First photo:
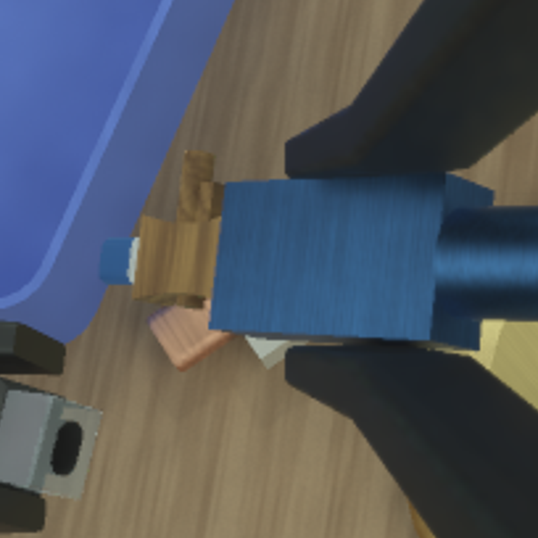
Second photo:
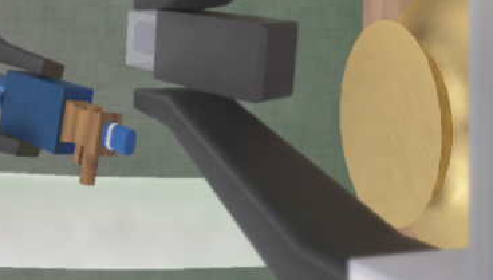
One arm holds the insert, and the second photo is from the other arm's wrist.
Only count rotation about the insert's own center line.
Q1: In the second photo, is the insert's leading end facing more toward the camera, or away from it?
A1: toward
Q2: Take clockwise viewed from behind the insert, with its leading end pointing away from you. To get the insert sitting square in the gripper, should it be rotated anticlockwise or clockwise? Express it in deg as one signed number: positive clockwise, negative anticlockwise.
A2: -10
